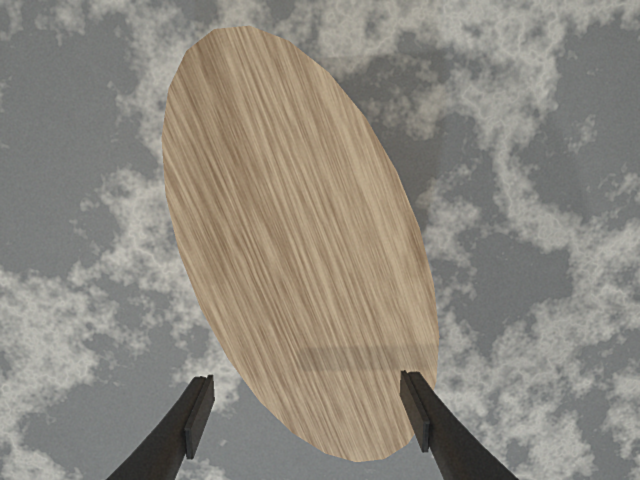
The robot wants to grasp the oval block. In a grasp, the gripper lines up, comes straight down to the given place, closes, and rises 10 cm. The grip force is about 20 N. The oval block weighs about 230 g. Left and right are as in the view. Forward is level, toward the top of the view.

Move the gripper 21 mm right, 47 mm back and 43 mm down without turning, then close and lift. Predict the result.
The fingers miss it, and close on air.

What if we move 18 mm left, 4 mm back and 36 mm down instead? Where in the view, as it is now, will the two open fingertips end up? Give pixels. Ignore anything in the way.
[186, 344] and [330, 341]

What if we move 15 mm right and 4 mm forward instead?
[266, 374] and [451, 369]

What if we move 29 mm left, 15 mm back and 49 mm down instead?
[170, 356] and [302, 353]
